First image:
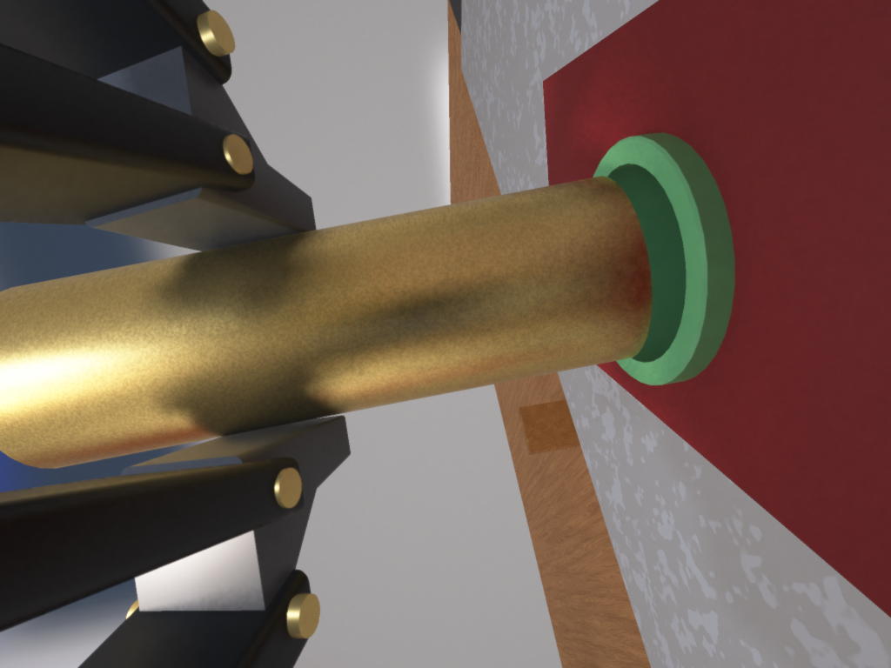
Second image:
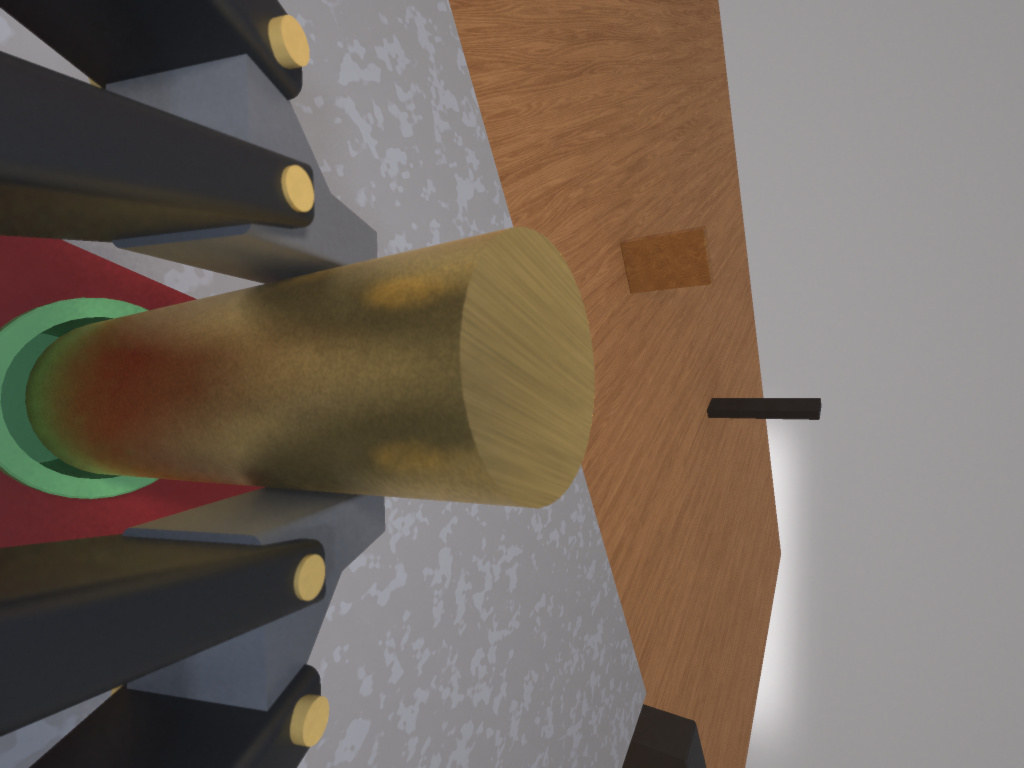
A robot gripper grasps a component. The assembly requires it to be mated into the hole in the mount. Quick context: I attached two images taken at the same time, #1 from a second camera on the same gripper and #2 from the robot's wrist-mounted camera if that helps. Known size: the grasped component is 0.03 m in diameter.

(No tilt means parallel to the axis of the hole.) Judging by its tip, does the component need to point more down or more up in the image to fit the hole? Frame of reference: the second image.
up
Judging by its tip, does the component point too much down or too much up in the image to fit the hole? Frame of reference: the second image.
down
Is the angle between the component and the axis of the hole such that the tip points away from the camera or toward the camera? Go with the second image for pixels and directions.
toward
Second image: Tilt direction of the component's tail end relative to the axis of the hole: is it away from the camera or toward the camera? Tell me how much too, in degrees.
3° away
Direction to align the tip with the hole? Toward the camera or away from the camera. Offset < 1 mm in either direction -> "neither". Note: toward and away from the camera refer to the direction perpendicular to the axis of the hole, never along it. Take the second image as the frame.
toward
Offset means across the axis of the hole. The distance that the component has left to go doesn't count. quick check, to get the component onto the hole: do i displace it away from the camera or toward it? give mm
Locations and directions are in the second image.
toward the camera, 1.4 mm
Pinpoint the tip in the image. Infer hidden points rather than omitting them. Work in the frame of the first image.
(608, 269)
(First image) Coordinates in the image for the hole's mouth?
(628, 266)
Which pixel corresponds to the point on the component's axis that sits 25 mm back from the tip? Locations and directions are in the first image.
(460, 298)
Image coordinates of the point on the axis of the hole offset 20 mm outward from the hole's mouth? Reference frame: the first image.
(508, 284)
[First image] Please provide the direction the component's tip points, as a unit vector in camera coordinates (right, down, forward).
[0.98, -0.19, 0.01]
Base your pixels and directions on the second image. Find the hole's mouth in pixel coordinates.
(108, 397)
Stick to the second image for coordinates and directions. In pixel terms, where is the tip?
(122, 397)
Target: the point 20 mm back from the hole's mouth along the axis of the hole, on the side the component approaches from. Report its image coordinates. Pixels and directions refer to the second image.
(155, 397)
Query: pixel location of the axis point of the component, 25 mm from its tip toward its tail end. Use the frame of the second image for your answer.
(193, 392)
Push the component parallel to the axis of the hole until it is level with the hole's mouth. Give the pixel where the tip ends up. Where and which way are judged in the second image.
(116, 397)
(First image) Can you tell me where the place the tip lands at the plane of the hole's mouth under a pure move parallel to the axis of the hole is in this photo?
(624, 267)
